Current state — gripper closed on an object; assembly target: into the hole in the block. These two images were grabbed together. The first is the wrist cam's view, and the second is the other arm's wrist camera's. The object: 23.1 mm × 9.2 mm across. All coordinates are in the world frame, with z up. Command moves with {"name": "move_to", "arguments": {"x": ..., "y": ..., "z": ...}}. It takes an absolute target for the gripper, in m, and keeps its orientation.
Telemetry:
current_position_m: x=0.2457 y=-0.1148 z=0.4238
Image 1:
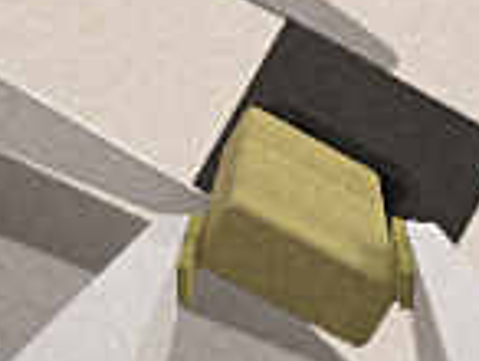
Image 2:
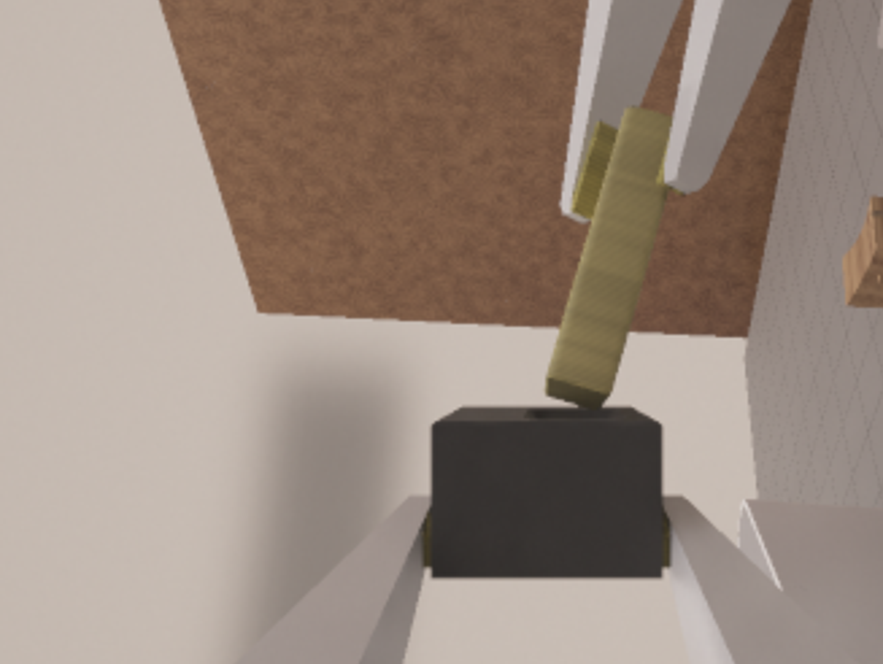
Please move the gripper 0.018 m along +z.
{"name": "move_to", "arguments": {"x": 0.2457, "y": -0.1148, "z": 0.4418}}
